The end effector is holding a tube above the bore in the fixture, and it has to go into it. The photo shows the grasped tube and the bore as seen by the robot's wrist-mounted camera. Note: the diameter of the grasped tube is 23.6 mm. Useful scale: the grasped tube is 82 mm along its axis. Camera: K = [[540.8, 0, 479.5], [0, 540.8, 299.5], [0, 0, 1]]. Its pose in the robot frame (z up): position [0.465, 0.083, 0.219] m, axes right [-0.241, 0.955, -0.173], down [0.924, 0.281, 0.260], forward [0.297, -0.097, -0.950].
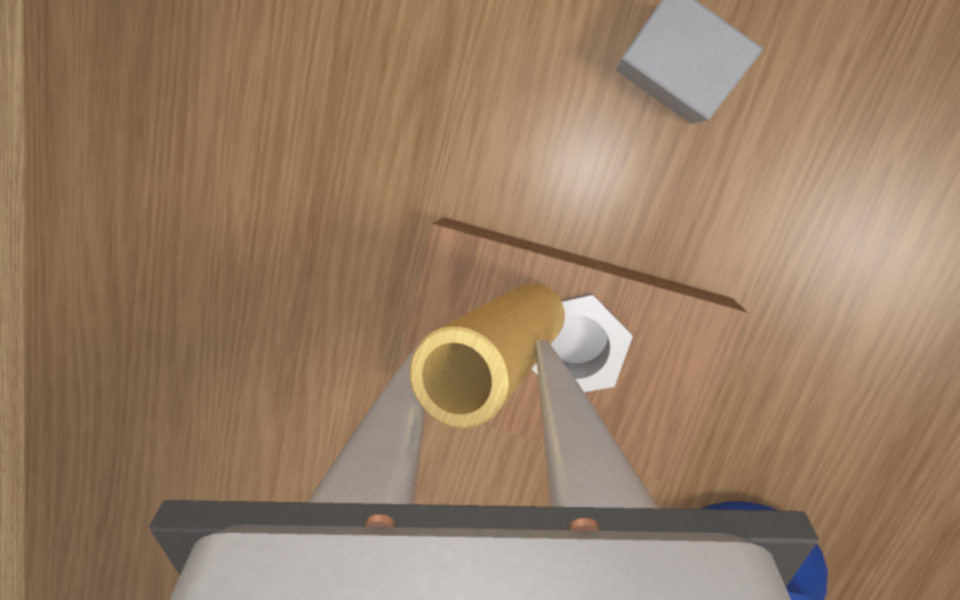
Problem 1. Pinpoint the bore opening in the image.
(575, 347)
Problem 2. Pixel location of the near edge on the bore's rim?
(580, 315)
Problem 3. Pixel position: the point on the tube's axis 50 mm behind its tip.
(495, 346)
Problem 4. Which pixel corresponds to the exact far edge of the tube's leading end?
(528, 345)
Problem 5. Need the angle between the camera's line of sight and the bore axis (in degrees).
20 deg
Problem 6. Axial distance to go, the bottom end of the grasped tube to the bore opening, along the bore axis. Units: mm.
4.3 mm
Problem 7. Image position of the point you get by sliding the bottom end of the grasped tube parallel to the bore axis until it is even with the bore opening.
(533, 311)
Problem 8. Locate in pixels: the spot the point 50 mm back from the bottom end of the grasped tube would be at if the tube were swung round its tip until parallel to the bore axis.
(518, 366)
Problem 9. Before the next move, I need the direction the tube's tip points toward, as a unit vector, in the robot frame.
[0.07, 0.15, -0.99]
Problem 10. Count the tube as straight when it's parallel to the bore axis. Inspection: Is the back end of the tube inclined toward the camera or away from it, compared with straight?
The back end is inclined 5° toward the camera.
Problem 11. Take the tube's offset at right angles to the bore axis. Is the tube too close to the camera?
Yes.
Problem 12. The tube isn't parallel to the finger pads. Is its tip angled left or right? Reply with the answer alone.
right
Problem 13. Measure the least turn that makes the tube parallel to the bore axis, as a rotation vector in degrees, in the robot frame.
[-9, 4, 0]
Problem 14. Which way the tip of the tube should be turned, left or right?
It should be turned to the left.
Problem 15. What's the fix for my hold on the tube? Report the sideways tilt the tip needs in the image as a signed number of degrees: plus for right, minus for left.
-8°
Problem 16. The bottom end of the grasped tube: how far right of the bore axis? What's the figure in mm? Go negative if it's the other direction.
-17.1
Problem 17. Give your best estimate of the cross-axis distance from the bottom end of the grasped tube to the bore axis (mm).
20.8 mm
